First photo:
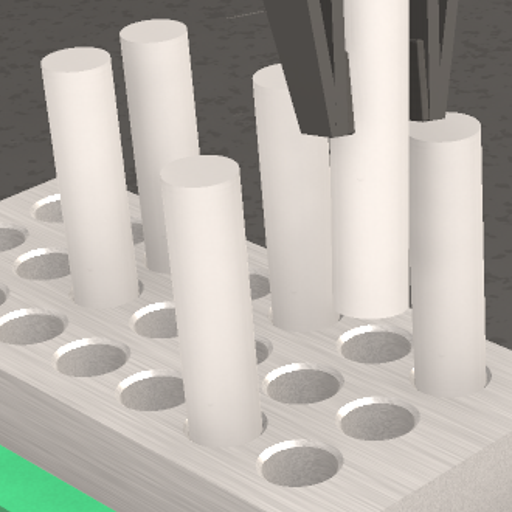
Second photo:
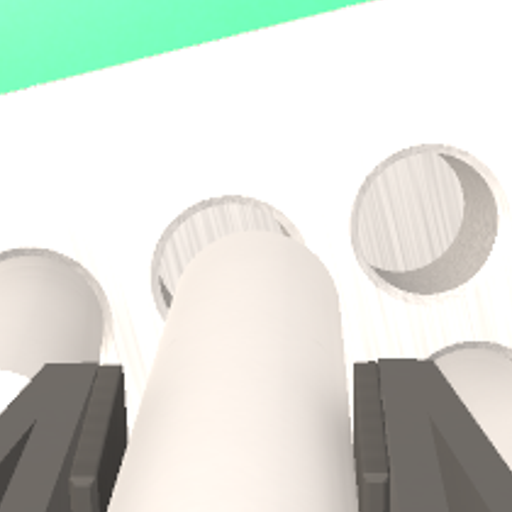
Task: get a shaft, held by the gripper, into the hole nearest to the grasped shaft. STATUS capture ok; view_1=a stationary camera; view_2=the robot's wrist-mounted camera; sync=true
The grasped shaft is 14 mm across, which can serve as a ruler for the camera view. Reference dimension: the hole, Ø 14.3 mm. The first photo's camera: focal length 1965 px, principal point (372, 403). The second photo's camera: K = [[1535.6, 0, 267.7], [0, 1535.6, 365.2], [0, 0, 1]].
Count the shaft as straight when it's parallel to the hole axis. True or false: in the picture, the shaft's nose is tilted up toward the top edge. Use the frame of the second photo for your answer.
True
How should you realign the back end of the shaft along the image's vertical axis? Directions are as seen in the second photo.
Tilt it up
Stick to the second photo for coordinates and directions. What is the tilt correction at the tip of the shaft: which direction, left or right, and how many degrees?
Left, 6.2°
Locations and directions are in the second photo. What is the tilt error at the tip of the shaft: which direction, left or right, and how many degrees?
Right, 6.2°
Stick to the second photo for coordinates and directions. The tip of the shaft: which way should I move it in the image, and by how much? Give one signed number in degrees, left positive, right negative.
6.2°
